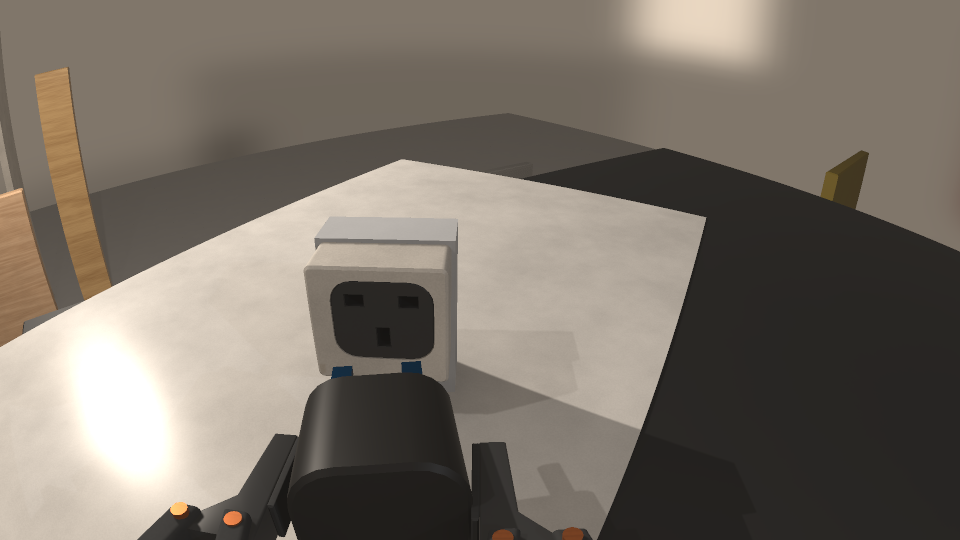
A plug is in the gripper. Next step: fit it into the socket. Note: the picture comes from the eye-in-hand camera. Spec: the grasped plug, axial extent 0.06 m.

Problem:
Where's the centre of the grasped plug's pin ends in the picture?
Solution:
(380, 393)

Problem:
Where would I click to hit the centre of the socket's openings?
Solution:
(382, 322)

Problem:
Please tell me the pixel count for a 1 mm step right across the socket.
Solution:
2.5

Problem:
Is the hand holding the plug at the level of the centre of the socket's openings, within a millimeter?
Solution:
No

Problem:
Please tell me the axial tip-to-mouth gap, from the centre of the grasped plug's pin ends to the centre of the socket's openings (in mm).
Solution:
45.1

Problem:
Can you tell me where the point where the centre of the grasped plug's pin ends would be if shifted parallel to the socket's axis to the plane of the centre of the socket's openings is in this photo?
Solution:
(398, 320)

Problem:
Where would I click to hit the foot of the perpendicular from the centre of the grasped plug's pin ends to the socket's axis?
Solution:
(361, 394)

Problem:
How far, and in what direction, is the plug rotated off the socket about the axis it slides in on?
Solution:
1.7 degrees counterclockwise

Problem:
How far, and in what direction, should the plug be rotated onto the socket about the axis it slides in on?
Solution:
1.7 degrees clockwise

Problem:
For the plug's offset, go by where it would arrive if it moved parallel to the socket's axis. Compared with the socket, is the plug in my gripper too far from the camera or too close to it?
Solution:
It's too close to the camera.

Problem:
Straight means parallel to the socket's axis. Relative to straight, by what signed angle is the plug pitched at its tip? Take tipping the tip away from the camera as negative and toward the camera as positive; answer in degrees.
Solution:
-10.2°

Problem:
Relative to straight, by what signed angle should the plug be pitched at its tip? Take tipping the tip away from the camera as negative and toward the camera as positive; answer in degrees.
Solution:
+10.2°
